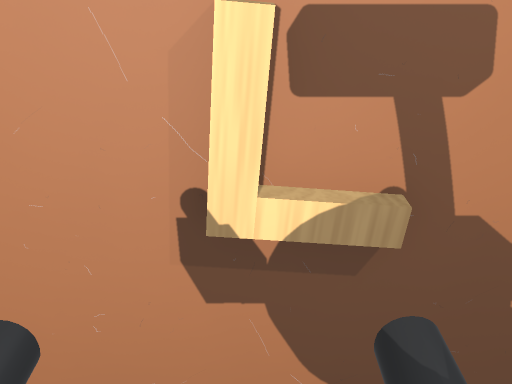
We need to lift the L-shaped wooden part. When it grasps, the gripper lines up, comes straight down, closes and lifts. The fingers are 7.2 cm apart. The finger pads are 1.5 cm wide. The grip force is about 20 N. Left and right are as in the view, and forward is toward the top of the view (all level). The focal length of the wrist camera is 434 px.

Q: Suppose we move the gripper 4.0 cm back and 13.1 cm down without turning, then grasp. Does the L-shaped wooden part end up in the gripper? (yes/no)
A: no

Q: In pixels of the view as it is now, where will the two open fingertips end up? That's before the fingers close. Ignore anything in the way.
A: (165, 209) and (302, 208)
